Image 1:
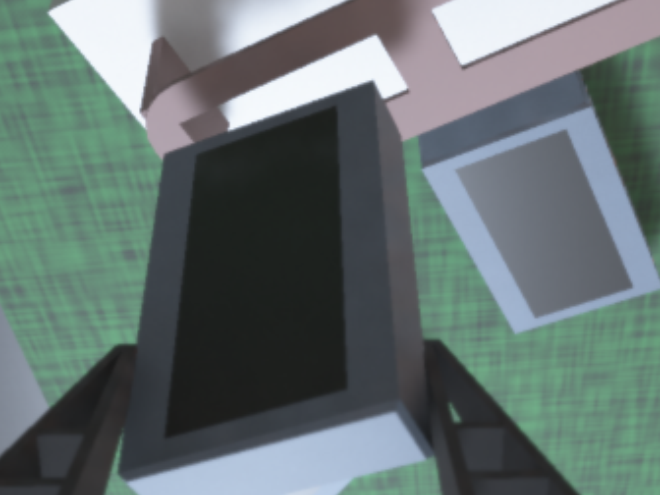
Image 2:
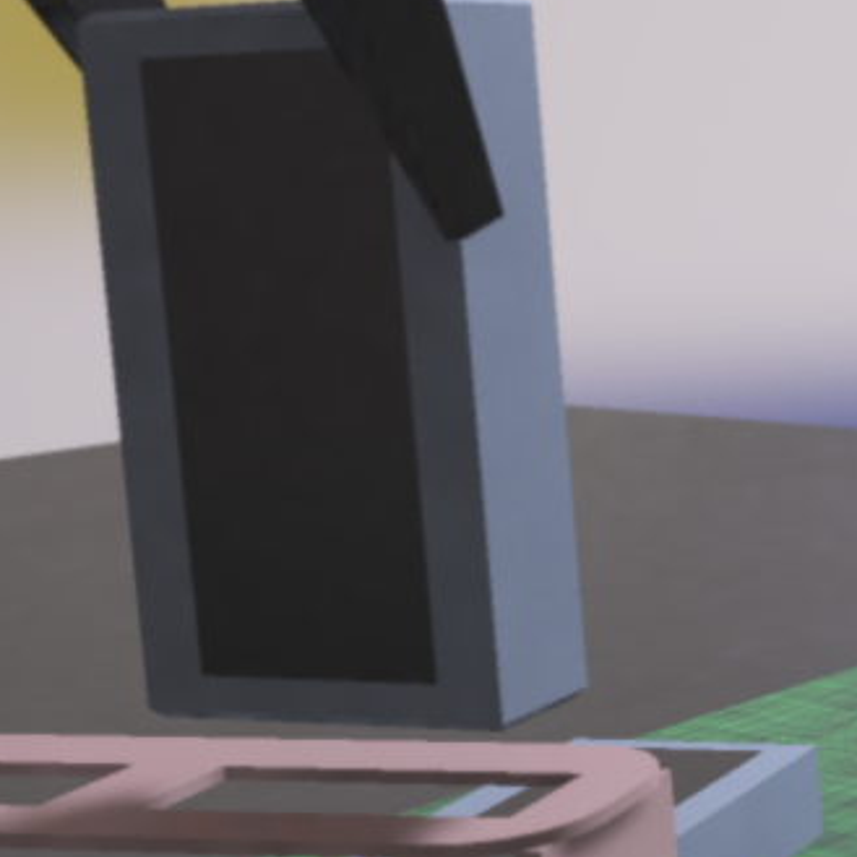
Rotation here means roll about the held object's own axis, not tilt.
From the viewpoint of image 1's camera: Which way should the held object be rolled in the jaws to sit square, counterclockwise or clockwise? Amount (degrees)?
23° clockwise
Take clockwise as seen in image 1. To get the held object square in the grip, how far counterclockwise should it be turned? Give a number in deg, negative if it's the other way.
-23
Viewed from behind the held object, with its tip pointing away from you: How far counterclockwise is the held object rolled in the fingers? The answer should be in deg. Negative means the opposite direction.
23
